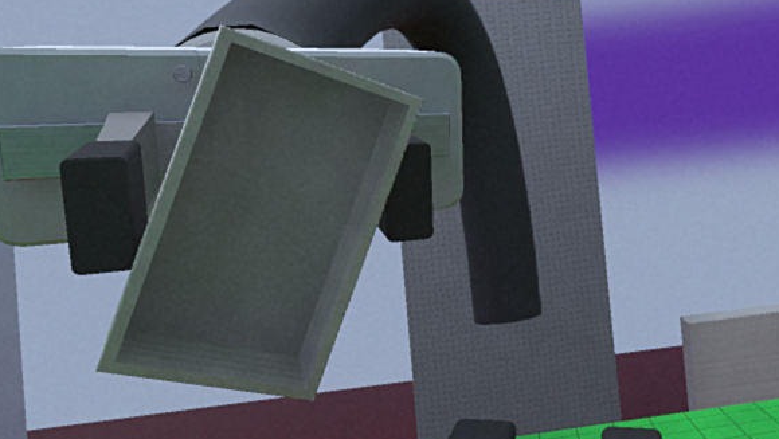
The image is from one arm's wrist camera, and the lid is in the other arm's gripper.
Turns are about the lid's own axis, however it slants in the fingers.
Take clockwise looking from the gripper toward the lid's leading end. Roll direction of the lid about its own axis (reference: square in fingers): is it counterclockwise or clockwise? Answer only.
counterclockwise
